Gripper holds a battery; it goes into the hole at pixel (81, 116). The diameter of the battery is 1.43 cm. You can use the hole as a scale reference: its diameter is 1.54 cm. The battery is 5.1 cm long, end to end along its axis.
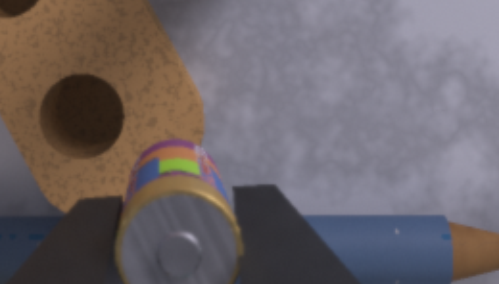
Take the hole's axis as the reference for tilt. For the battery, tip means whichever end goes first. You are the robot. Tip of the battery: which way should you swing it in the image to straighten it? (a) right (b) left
a
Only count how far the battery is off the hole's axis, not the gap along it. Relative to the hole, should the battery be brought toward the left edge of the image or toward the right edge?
It should be brought toward the left edge.
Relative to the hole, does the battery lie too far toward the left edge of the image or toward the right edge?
It lies too far toward the right edge.
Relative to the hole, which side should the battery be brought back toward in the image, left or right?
Left
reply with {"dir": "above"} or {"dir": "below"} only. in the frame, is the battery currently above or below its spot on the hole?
{"dir": "below"}
